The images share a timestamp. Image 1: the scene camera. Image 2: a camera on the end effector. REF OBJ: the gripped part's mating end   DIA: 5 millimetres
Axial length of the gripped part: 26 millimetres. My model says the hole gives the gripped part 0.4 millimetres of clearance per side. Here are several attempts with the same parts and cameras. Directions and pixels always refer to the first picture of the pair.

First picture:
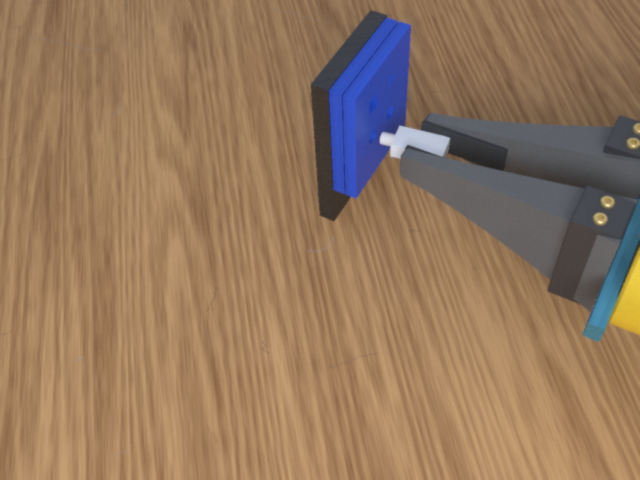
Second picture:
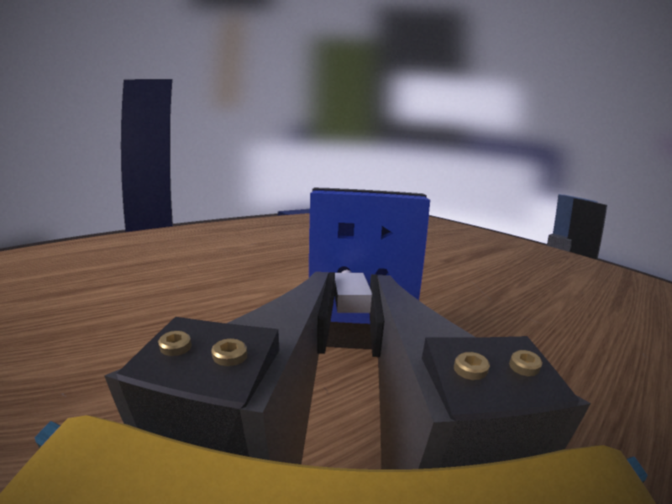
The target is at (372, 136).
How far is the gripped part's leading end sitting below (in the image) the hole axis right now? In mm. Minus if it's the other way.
-0.9
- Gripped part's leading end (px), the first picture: (381, 137)
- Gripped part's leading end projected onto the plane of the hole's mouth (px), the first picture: (374, 135)
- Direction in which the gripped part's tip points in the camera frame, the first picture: [-0.93, -0.26, 0.26]

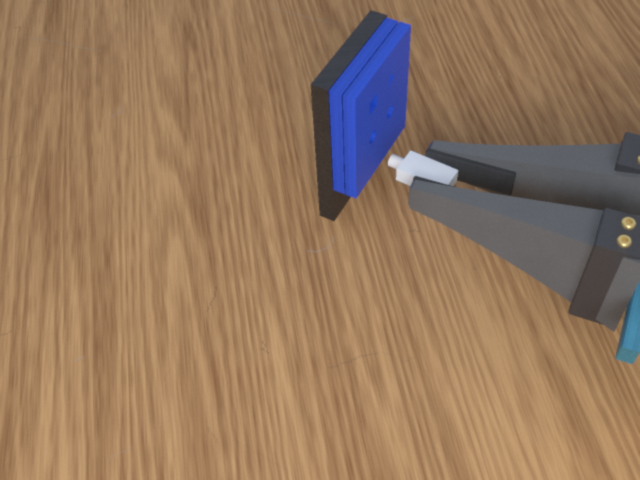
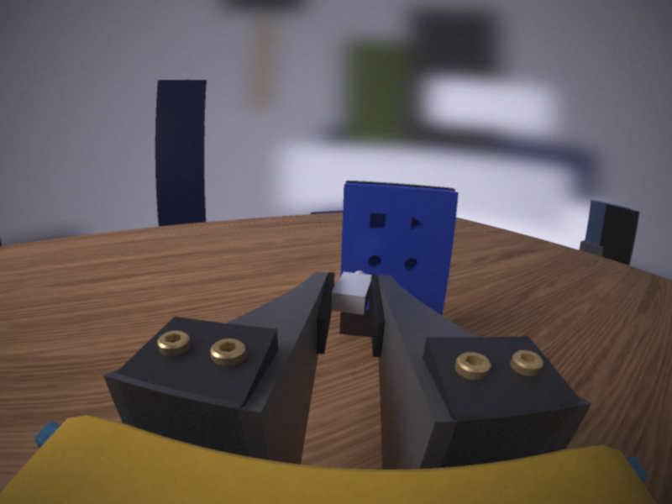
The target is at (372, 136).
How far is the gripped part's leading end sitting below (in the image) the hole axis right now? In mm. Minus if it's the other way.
6.1
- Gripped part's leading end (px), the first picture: (390, 159)
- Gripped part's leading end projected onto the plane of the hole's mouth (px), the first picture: (366, 151)
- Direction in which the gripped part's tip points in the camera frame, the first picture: [-0.84, -0.41, 0.35]

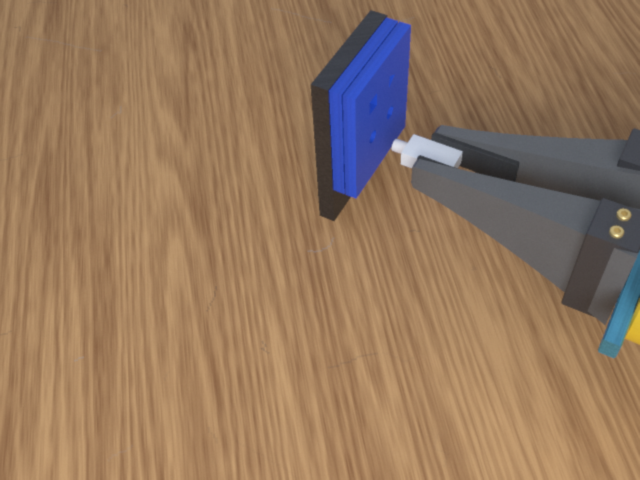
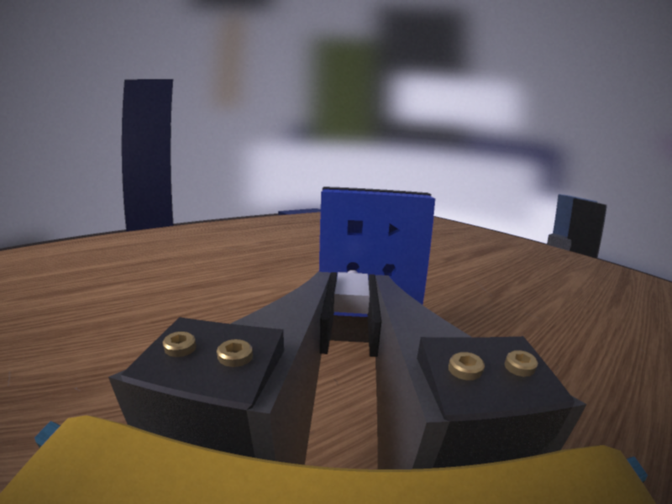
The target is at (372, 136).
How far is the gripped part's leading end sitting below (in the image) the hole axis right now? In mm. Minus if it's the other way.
0.0
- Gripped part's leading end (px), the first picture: (394, 144)
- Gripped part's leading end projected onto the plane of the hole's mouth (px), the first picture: (372, 136)
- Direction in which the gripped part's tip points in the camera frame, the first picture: [-0.87, -0.36, 0.32]
